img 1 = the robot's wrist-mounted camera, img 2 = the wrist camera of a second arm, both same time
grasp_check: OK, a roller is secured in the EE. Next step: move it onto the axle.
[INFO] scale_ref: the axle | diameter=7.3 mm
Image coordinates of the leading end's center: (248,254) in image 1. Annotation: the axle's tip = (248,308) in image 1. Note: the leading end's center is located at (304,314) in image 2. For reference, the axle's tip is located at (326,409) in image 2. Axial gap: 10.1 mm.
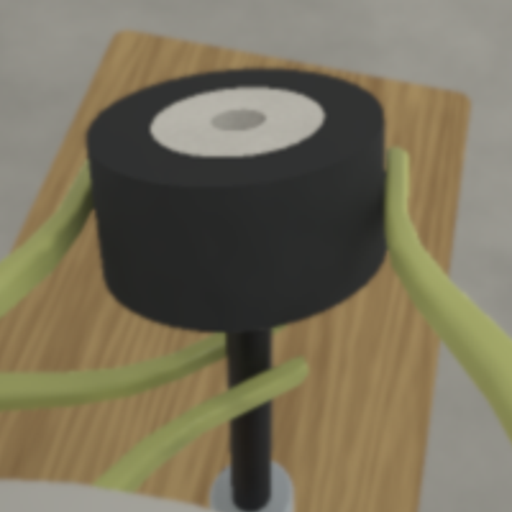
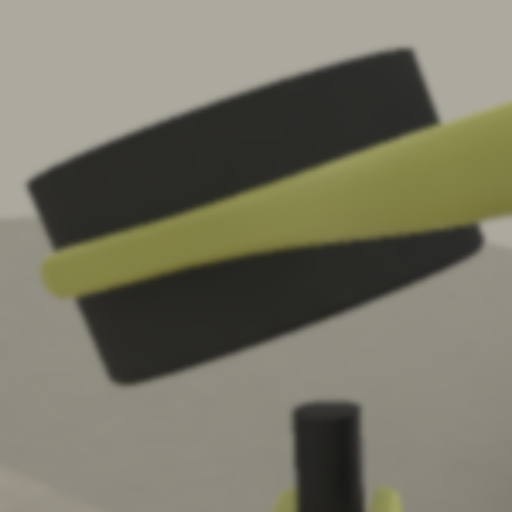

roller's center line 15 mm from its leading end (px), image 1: (241,162)
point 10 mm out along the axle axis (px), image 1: (248,266)
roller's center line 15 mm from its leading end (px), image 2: (249,178)
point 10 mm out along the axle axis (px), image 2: (323,316)
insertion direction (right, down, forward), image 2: [-0.01, 0.97, 0.25]
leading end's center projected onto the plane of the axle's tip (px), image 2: (308,407)
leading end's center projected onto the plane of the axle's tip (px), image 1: (249,297)

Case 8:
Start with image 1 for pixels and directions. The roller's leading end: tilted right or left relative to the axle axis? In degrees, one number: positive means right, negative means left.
3

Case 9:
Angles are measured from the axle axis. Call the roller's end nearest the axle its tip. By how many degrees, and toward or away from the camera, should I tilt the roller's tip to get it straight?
20 degrees, away from the camera.

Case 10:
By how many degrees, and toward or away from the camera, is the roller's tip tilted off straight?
20 degrees, toward the camera.

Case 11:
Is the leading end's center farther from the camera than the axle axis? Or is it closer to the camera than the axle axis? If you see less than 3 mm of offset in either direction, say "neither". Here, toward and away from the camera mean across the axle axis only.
neither

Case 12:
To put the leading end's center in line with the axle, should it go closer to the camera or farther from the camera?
closer
